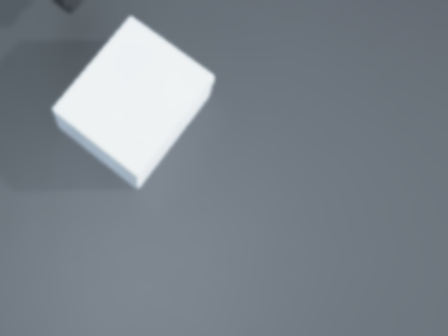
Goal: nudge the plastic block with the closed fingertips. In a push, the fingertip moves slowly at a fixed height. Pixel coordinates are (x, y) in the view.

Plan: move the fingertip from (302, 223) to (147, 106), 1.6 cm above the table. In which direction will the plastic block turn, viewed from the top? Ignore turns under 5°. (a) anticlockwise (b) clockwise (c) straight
c
